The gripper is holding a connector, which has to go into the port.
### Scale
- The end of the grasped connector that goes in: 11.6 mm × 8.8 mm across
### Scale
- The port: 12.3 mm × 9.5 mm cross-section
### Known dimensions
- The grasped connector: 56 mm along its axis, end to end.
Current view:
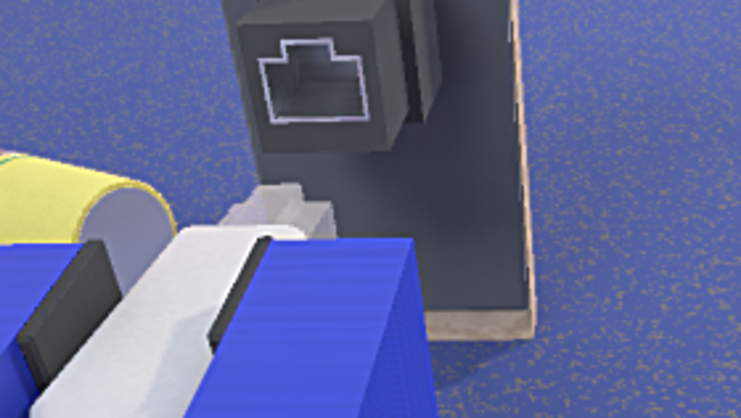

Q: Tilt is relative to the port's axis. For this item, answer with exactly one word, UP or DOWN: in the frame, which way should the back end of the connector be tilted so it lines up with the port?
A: DOWN
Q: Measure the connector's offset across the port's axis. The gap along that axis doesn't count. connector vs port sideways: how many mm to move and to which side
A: 1.2 mm, left
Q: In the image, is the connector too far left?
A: No
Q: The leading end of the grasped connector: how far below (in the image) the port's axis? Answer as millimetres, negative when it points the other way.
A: +8.7
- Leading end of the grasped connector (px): (288, 228)
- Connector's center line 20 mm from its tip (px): (239, 303)
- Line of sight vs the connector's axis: 28 degrees
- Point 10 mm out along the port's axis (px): (296, 116)
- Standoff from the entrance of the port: 23.3 mm
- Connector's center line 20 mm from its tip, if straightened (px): (241, 310)
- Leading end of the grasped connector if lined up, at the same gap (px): (268, 157)
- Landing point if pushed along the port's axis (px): (331, 154)
